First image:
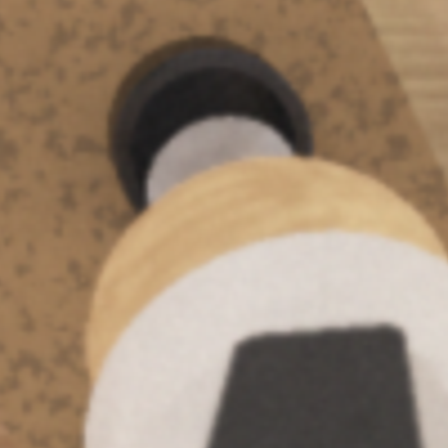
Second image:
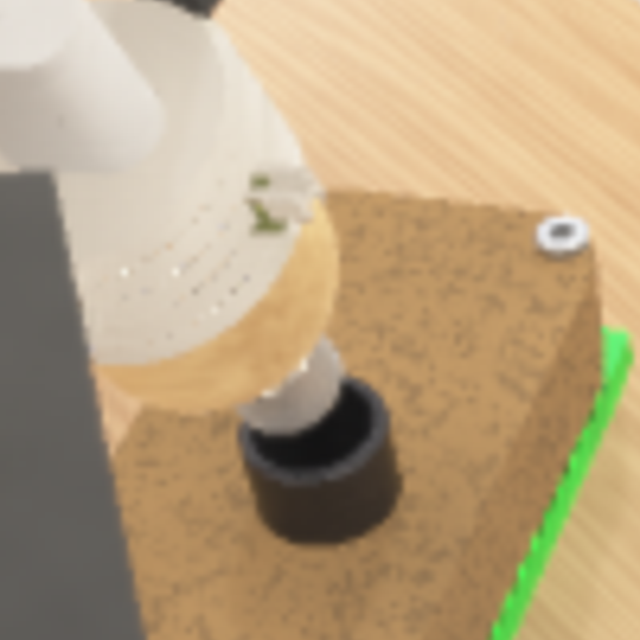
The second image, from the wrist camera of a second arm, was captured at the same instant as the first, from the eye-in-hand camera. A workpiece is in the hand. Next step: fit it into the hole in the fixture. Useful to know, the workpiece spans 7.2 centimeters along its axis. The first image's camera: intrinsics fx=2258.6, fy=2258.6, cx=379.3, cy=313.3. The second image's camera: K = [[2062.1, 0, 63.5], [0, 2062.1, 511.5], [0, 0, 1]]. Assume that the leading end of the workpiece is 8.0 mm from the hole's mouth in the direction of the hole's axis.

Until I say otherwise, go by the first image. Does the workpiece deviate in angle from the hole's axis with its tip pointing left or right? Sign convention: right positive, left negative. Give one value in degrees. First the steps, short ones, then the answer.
Tip at (222, 181)
20 mm back along its center line: (264, 302)
If it were straight, that would be at (246, 221)
The difference has a component of 18.7 px right
At about 12.68 px/mm, that's 18.7 / 12.68 = 1.5 mm
Its tail end leans asin(1.5 / 20) = 4° that way, so its tip points left
Answer: -4
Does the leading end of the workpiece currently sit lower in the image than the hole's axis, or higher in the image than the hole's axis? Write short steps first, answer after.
Tip at (222, 181), hole at (214, 149)
Gap along the axis ≈ 8.0 mm
Pushed straight in, it lands at (214, 167)
Its miss has a component of 18.0 px down in the image
Scale that way ≈ 11.04 px/mm
Offset = 18.0 / 11.04 = 1.6 mm
Answer: Lower
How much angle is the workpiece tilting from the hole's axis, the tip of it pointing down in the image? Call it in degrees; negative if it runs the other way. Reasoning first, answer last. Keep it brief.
Tip at (222, 181)
20 mm back along its center line: (264, 302)
If it were straight, that would be at (246, 221)
The difference has a component of 83.7 px down in the image
At about 12.5 px/mm, that's 83.7 / 12.5 = 6.7 mm
Its tail end leans asin(6.7 / 20) = 20° that way, so its tip points up in the image
Answer: -20
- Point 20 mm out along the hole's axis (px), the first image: (236, 184)
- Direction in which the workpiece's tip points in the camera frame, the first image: [-0.22, -0.52, 0.82]
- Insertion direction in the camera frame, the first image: [-0.16, -0.21, 0.96]
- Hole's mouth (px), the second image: (311, 424)
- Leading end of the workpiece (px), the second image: (289, 383)
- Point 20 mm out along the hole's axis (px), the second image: (282, 300)
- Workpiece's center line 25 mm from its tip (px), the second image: (203, 279)
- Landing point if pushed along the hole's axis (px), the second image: (301, 431)
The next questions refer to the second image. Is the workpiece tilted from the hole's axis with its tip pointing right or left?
Right
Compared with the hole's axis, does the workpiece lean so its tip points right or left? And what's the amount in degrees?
14° right
